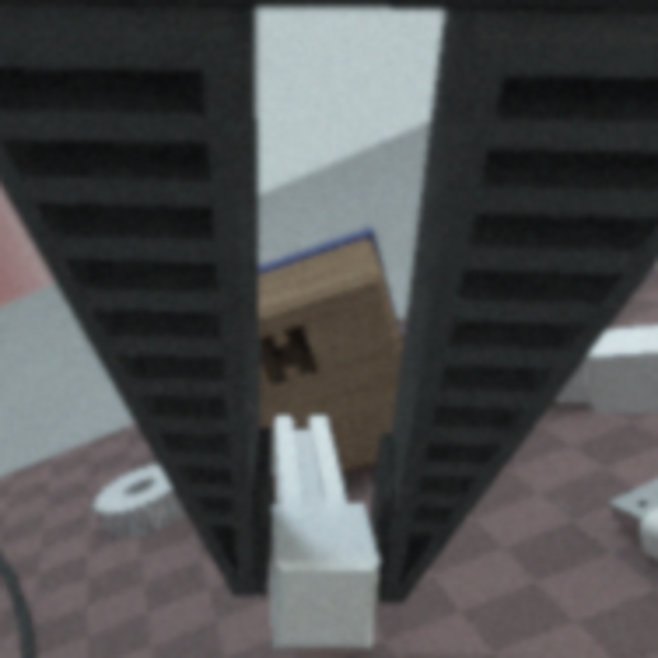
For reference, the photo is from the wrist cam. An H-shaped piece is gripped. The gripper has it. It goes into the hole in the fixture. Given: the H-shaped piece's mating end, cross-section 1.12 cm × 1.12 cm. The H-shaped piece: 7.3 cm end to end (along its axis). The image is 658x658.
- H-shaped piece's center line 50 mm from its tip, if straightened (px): (298, 548)
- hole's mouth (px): (286, 357)

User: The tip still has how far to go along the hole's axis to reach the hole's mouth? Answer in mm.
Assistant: Hard to tell from this far: probably 19 to 43 mm. A closer look would help.

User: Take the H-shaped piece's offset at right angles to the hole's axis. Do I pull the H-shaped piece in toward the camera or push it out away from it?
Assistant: Pull it in toward the camera, 10.8 mm.

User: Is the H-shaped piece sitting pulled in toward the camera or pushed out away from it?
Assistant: Pushed out away from the camera, 10.8 mm.
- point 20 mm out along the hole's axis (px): (284, 384)

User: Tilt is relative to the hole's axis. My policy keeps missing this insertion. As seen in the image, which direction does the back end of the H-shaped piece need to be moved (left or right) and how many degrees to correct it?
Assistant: Left, 3 degrees

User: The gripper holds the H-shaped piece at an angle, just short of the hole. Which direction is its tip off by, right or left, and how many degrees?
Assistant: Left, 3 degrees
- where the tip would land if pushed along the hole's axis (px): (300, 399)
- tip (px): (299, 439)

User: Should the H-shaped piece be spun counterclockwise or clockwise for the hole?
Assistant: Counterclockwise

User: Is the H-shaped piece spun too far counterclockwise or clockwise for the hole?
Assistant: Clockwise

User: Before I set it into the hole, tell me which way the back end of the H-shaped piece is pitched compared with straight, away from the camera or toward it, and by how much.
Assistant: Toward the camera by 2°

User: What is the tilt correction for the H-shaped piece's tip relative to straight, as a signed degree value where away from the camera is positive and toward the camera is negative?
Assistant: -2°
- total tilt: 4 degrees
